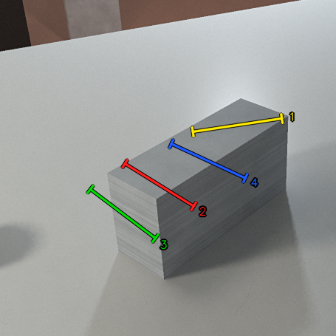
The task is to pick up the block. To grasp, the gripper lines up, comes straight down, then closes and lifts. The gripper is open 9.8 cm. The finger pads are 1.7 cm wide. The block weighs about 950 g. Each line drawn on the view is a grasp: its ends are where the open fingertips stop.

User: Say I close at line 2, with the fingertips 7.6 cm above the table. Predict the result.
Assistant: It swings in the fingers, since they grip too far from its center of mass.
